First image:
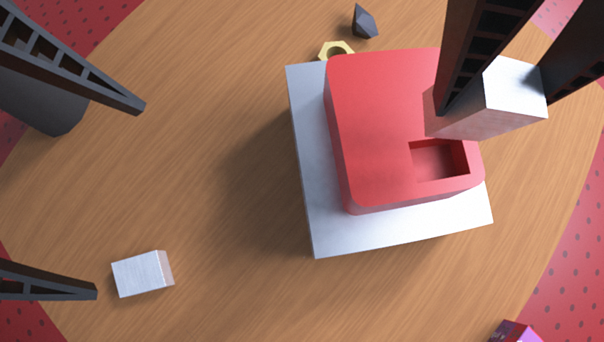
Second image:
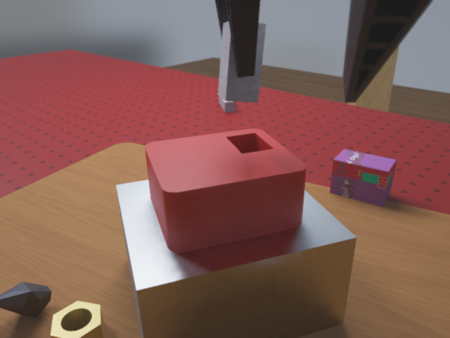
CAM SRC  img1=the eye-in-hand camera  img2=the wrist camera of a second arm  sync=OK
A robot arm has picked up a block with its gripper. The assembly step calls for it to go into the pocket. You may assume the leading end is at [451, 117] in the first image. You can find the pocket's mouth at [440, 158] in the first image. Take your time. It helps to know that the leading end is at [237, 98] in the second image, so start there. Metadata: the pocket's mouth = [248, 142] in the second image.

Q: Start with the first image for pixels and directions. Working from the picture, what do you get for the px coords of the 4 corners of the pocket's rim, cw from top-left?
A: [407, 141], [460, 134], [470, 173], [417, 183]
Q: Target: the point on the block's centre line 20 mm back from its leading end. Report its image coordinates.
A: [481, 103]
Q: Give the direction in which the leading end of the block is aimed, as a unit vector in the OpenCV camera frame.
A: [-0.12, 0.12, 0.99]
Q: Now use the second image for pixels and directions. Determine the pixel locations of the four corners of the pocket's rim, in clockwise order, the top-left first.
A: [225, 136], [255, 132], [274, 148], [242, 153]
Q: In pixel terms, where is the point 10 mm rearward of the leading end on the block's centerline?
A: [238, 80]
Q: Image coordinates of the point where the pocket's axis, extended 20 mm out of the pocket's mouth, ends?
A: [249, 110]
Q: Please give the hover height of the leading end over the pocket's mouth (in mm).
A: 28.4 mm
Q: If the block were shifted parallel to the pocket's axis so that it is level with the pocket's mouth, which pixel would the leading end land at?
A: [237, 146]
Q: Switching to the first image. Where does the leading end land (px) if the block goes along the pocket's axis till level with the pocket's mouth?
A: [428, 140]
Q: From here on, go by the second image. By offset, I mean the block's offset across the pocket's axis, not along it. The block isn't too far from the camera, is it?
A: No, it isn't.
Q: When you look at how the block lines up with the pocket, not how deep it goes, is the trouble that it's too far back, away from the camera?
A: No
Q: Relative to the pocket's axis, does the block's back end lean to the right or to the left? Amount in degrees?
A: right, 5°
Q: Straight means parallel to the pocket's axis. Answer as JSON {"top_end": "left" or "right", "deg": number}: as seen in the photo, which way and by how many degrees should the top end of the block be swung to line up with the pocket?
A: {"top_end": "left", "deg": 5}
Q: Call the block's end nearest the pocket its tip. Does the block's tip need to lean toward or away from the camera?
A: It needs to lean away from the camera.
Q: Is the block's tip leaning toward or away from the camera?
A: It's leaning toward the camera.
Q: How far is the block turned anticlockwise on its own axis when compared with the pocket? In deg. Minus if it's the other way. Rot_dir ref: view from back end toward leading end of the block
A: -9
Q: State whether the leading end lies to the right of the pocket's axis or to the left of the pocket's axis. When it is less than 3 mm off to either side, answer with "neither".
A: left
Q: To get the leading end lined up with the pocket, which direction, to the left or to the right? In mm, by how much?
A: right, 6.9 mm
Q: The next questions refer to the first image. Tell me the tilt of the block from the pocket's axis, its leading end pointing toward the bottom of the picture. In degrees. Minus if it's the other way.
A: -7
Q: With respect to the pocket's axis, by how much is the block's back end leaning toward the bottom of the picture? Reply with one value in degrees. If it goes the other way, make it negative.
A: +7
